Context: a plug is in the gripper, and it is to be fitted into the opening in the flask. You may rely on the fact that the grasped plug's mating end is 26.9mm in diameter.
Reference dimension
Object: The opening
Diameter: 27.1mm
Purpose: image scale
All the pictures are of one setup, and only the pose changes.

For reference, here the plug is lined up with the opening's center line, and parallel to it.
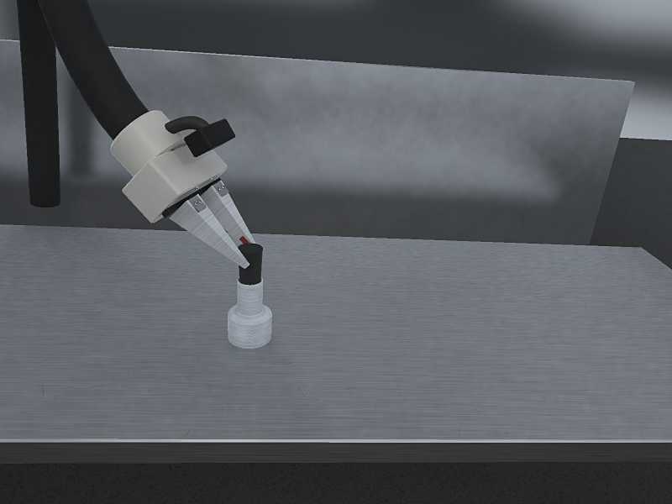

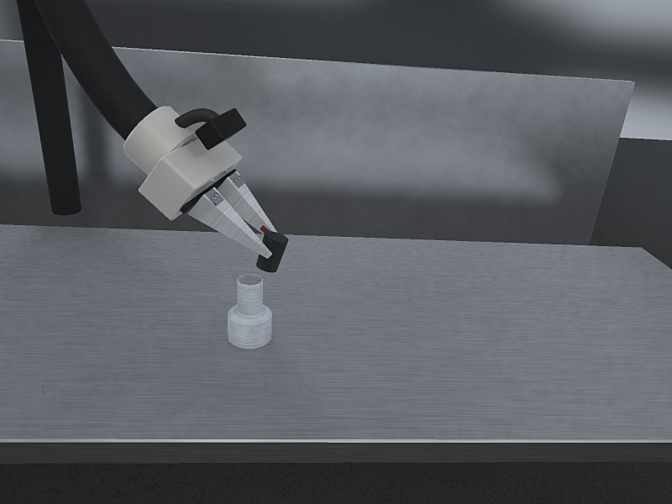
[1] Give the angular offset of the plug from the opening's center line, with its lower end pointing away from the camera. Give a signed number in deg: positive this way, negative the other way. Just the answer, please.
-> -3
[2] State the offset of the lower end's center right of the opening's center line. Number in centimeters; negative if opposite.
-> 1.88
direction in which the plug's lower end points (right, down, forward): [-0.33, 0.89, 0.32]

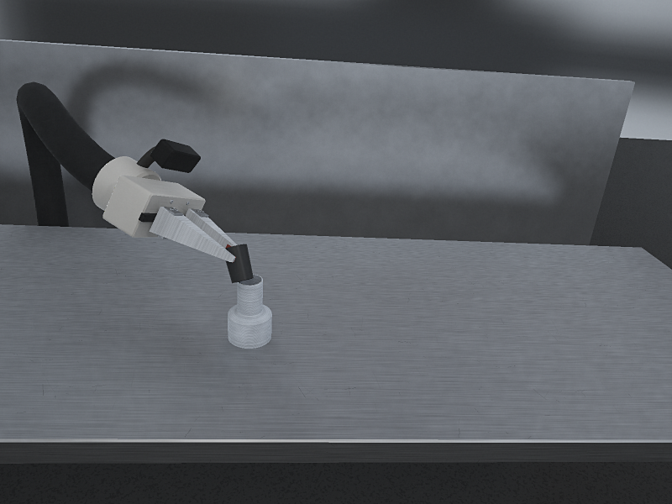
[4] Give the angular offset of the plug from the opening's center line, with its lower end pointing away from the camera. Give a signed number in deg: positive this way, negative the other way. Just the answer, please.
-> -30
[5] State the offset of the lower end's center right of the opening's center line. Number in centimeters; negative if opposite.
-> -0.83
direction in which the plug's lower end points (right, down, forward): [0.24, 0.97, -0.04]

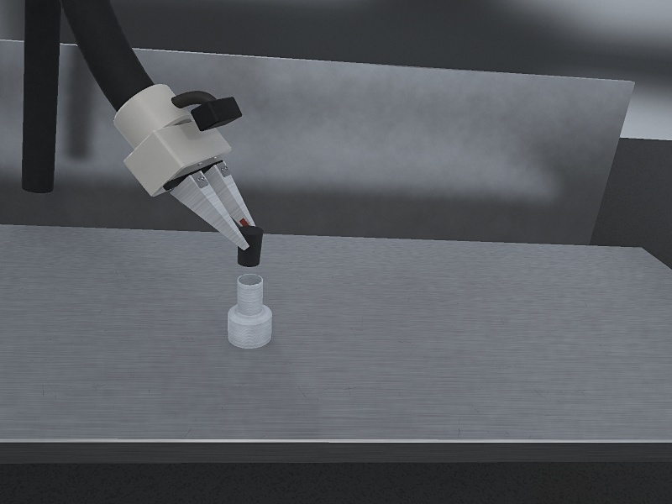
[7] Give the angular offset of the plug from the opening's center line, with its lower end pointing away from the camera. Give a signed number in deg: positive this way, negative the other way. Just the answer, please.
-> -2
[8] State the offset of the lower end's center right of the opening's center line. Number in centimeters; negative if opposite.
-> -0.20
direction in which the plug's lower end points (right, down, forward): [-0.12, 0.92, 0.38]

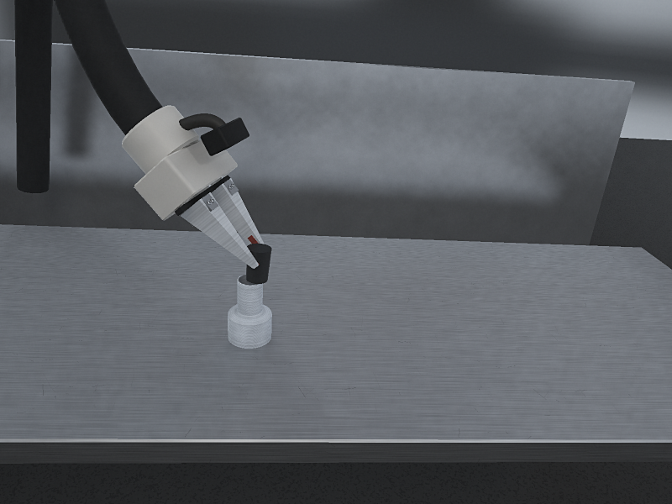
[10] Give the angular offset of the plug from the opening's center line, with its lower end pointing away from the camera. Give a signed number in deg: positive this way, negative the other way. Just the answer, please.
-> -3
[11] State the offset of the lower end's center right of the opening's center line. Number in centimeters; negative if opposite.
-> 0.79
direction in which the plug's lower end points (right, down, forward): [-0.12, 0.92, 0.37]

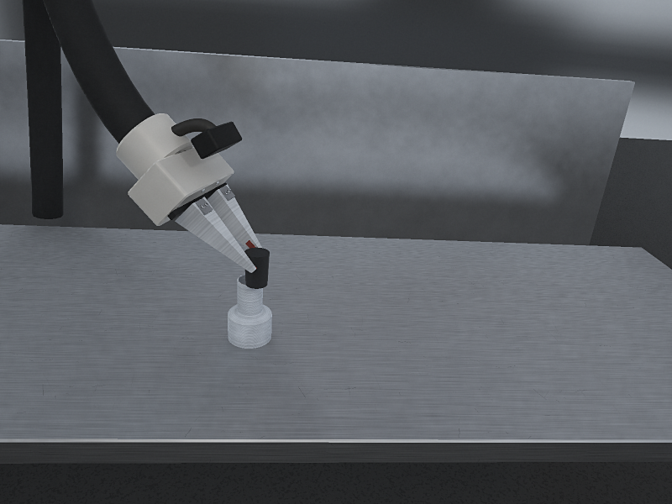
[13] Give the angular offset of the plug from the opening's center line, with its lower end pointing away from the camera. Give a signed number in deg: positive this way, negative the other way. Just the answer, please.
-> -2
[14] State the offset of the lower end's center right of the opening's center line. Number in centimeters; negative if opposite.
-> 0.75
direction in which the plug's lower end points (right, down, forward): [-0.07, 0.92, 0.38]

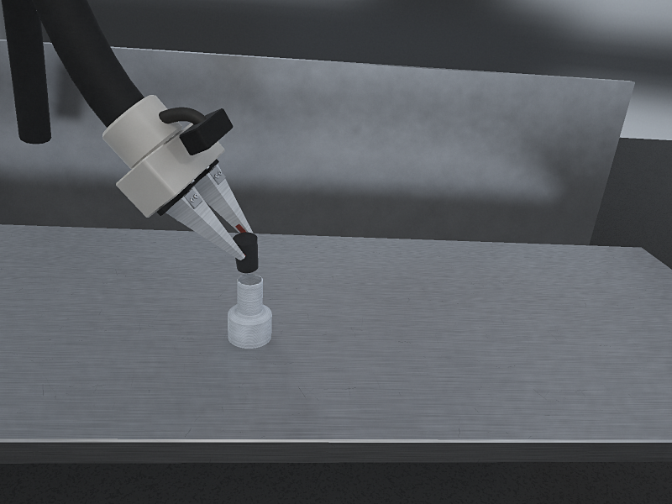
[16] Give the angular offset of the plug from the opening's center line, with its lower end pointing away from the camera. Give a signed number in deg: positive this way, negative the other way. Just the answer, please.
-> 9
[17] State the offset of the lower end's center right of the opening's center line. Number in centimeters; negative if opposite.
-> -0.30
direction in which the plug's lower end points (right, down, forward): [-0.01, 0.83, 0.56]

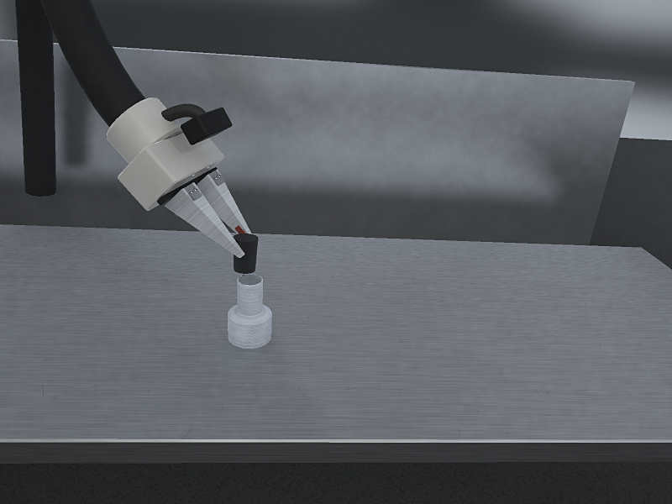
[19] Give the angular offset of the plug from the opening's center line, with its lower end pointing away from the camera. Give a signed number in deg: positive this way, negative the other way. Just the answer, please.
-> -4
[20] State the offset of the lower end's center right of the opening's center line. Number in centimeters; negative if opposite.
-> -0.65
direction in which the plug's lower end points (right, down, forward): [-0.09, 0.93, 0.35]
